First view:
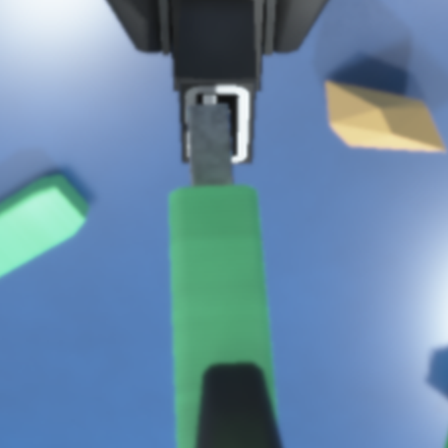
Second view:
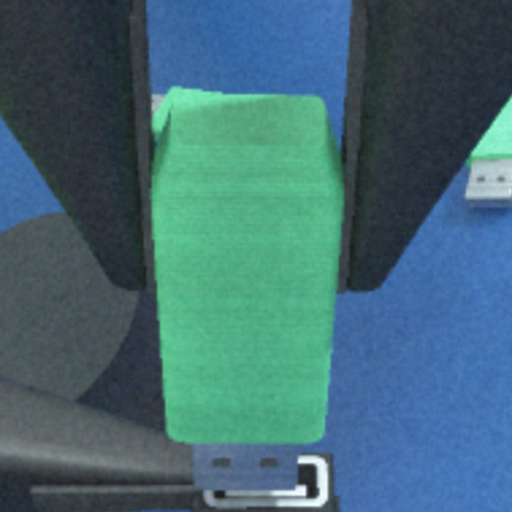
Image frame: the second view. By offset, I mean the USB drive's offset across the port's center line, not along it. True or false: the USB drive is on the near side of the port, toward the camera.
True

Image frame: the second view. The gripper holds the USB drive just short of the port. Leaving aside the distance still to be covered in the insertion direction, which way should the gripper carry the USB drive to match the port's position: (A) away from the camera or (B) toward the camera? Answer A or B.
A

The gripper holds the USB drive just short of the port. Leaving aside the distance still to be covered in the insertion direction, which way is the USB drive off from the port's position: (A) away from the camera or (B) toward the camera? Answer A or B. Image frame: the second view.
B

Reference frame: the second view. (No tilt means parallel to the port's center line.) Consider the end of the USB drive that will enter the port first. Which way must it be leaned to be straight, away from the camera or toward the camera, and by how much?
Away from the camera, 3°

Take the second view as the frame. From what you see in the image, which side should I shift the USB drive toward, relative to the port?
The right

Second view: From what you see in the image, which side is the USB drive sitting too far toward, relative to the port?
The left
